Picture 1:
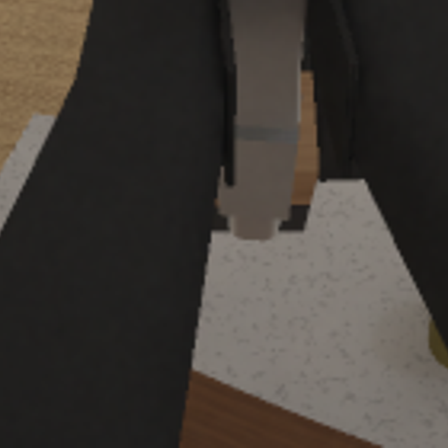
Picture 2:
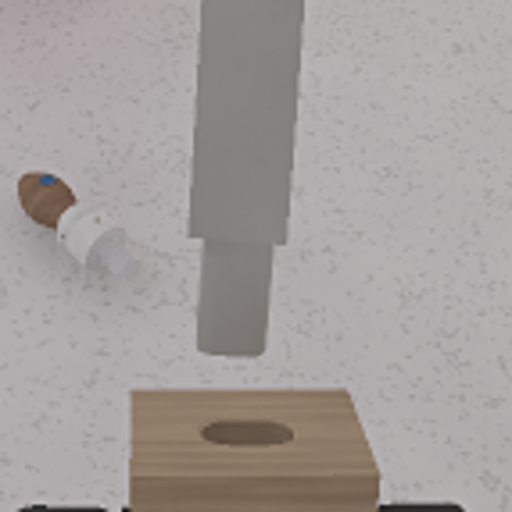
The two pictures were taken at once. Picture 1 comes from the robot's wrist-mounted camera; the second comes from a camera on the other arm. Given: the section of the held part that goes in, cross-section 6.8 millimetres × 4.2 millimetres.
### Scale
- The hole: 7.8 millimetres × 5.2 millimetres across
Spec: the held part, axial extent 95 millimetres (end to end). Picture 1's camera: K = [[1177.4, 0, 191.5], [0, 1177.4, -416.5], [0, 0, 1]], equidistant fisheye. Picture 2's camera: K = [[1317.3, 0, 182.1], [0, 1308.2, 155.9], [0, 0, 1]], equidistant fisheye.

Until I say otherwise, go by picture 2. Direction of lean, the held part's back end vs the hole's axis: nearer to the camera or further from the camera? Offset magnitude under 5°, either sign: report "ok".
ok

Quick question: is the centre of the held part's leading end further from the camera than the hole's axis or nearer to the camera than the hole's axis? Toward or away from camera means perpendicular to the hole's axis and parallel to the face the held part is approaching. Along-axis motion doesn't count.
Further

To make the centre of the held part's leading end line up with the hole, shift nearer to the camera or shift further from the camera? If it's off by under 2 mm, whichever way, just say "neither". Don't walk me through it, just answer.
Nearer

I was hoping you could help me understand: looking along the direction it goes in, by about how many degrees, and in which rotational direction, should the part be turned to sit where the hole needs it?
7° counterclockwise

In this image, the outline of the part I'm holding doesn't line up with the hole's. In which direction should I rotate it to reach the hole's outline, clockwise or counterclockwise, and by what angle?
Counterclockwise, 7°.
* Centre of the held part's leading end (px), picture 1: (254, 227)
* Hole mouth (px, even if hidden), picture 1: (249, 121)
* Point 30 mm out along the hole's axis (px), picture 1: (261, 13)
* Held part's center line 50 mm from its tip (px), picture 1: (263, 53)
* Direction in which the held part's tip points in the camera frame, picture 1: [0.02, 0.80, 0.60]
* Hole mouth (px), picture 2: (247, 430)
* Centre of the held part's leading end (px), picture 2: (230, 349)
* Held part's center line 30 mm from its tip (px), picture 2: (251, 38)
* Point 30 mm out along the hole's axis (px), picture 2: (261, 75)
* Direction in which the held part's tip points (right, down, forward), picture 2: [-0.05, 0.97, 0.22]
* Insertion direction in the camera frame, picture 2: [-0.02, 0.97, 0.24]
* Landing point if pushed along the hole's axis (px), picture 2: (230, 351)
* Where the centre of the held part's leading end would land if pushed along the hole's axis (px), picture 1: (253, 228)
